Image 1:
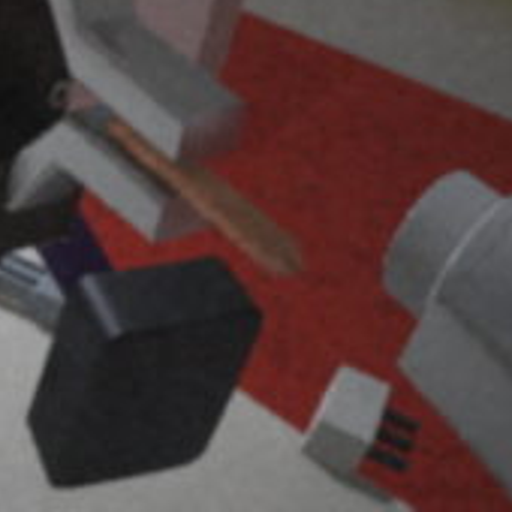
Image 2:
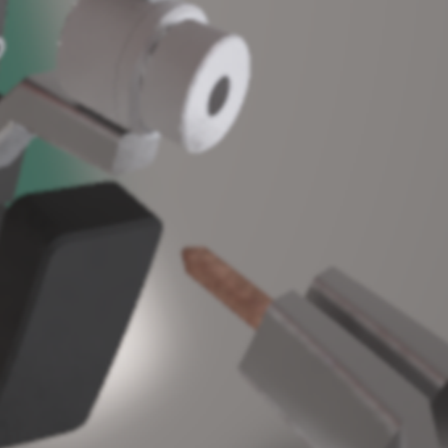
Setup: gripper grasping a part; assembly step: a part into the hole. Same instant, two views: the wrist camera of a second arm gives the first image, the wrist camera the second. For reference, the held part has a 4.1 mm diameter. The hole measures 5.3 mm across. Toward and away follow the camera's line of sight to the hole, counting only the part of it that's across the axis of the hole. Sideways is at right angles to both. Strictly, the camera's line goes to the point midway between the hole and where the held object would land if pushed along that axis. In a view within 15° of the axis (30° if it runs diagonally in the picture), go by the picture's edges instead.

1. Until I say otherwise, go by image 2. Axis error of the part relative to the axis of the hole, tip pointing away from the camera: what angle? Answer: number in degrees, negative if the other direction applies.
1

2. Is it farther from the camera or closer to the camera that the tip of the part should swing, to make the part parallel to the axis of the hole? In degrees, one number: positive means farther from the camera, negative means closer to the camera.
-1

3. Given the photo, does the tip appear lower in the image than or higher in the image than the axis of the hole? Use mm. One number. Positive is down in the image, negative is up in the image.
18.4

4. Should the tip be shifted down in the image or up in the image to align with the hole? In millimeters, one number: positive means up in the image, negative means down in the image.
18.4

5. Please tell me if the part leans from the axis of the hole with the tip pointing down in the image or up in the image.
up

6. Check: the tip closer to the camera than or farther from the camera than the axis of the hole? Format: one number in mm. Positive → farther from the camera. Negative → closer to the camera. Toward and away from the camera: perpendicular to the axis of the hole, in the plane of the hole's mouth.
9.7

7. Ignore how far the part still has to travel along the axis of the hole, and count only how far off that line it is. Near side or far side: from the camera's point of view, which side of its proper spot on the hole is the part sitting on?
Far side
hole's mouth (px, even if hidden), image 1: (426, 231)
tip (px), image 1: (299, 269)
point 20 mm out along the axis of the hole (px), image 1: (319, 148)
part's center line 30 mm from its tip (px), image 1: (140, 136)
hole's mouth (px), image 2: (218, 96)
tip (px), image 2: (183, 250)
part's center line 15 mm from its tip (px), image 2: (258, 310)
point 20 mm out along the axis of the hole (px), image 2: (341, 157)
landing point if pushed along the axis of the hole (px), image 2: (176, 245)
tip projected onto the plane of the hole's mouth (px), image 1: (307, 278)

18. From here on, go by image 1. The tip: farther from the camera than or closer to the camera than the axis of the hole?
closer

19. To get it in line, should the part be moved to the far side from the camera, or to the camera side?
To the far side from the camera, 17.5 mm.
